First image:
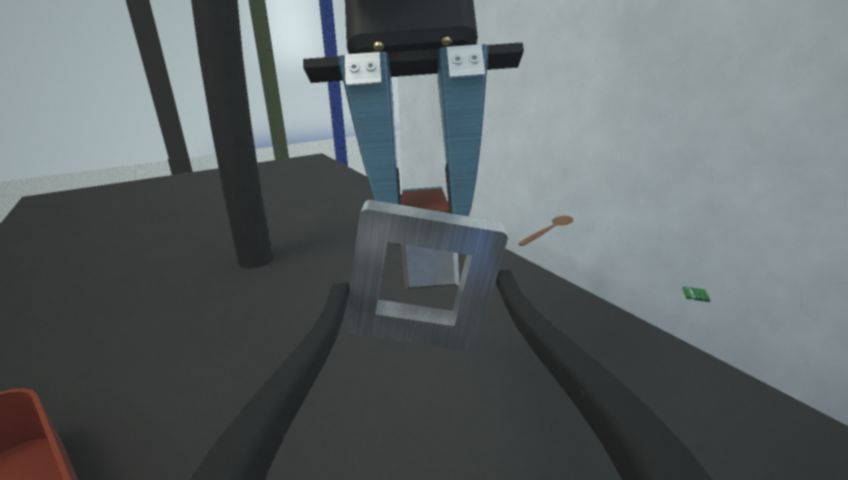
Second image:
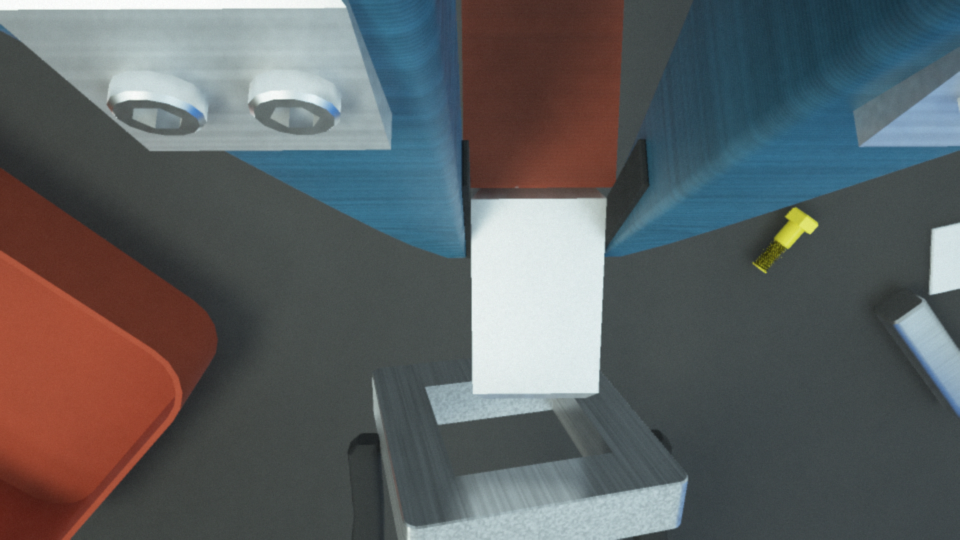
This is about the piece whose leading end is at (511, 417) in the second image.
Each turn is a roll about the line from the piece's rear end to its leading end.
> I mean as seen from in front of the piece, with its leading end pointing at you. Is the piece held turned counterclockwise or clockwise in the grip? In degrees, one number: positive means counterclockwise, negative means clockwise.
14

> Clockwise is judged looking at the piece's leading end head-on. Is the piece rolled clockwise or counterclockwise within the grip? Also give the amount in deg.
14° counterclockwise

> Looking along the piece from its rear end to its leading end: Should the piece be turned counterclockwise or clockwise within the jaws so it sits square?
counterclockwise
